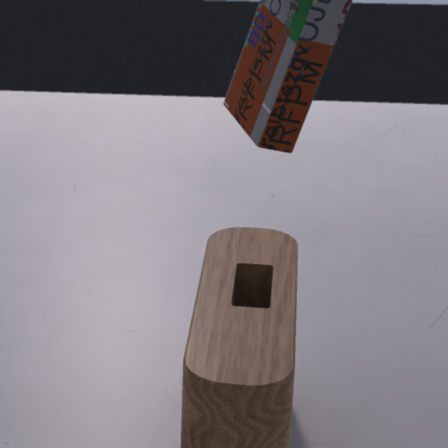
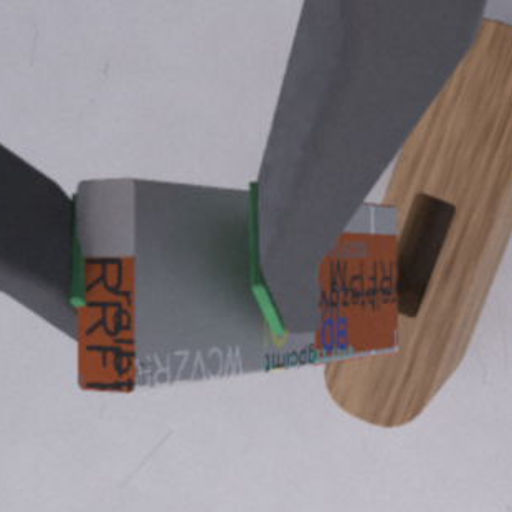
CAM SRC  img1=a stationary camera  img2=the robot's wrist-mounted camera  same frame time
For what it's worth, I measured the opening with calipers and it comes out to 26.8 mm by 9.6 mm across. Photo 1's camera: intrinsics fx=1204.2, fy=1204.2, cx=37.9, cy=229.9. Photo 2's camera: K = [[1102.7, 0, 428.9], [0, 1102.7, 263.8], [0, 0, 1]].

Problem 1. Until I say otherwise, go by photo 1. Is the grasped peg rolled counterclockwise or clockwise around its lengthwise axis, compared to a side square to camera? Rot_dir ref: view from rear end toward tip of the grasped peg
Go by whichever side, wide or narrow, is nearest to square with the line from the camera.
Counterclockwise
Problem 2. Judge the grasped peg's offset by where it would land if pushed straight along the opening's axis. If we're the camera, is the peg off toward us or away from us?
toward us
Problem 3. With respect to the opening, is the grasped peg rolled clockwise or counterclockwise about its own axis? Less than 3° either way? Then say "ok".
Counterclockwise
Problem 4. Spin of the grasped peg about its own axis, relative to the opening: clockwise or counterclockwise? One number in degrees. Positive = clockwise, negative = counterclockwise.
-23
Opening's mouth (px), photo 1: (252, 284)
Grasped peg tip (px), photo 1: (256, 127)
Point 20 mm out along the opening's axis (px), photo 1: (256, 212)
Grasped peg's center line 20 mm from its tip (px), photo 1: (285, 51)
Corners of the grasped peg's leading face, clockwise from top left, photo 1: (221, 102), (255, 108), (293, 153), (257, 147)
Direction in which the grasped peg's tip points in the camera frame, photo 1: [-0.26, 0.86, 0.43]
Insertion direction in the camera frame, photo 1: [0.02, 0.93, 0.38]
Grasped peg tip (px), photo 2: (374, 279)
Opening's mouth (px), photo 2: (416, 255)
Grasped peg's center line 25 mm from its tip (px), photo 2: (297, 281)
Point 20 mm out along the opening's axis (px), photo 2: (395, 266)
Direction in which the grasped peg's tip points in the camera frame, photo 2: [0.45, 0.00, 0.89]
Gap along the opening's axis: 43 mm
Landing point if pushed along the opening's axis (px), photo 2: (422, 253)
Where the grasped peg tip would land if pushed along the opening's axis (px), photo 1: (248, 286)
